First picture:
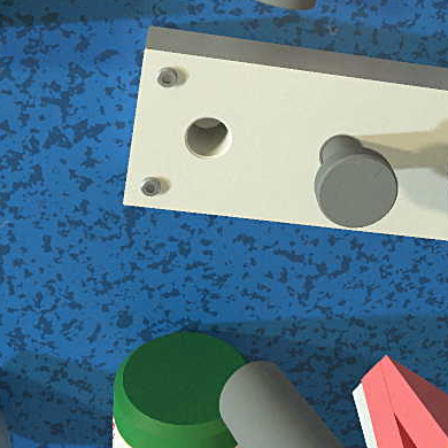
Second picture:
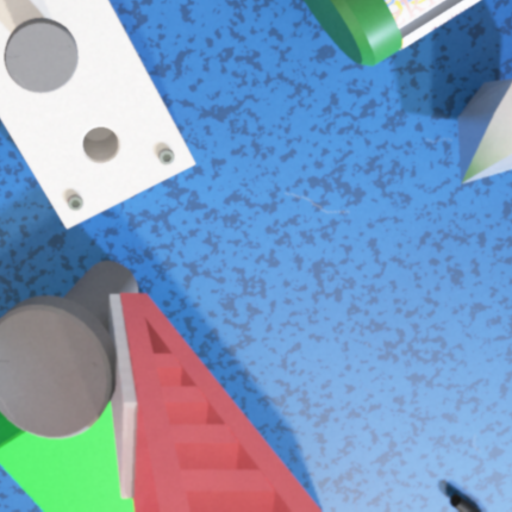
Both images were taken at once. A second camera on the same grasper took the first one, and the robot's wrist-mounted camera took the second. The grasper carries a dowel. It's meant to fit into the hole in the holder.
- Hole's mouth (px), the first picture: (208, 138)
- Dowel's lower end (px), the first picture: (253, 395)
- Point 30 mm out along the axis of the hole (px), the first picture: (211, 210)
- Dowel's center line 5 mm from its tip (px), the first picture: (270, 420)
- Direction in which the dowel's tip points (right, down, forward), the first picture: [-0.42, -0.14, 0.90]
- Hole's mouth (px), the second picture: (100, 144)
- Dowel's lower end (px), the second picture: (110, 288)
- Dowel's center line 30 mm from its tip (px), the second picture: (49, 366)
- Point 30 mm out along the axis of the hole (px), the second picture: (108, 192)
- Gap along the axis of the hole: 74.4 mm
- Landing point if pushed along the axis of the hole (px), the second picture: (88, 134)
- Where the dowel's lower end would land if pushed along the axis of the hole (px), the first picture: (226, 135)
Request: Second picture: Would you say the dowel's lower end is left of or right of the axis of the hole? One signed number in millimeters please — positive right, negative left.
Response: -2.5
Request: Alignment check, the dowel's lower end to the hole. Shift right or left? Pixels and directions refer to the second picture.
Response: Right
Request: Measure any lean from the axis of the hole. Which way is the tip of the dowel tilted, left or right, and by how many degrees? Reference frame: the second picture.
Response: Right, 16.8 degrees
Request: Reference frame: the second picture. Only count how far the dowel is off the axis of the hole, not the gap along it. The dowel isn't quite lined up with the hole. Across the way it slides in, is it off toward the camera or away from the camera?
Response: toward
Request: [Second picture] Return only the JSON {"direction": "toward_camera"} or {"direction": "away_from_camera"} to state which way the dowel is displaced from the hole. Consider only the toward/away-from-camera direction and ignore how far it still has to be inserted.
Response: {"direction": "toward_camera"}
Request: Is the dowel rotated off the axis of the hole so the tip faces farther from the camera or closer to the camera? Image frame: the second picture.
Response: Farther
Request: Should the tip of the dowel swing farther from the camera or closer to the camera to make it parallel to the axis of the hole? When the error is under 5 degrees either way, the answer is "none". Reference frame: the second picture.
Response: Closer
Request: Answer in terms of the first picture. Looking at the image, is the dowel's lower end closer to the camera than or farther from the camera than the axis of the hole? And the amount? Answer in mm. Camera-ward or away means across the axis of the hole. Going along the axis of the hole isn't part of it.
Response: Closer, 0.4 mm
